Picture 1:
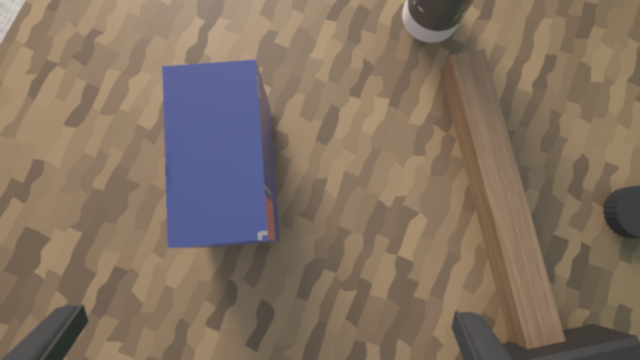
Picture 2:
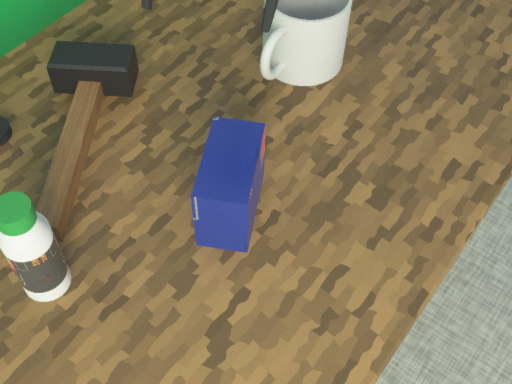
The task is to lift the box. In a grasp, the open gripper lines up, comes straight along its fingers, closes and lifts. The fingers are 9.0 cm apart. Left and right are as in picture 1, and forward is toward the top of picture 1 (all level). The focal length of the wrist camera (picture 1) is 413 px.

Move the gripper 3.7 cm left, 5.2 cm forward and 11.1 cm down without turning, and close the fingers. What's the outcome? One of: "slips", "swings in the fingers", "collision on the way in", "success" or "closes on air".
success

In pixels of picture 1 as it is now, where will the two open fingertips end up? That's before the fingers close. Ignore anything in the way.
[138, 177] and [308, 180]
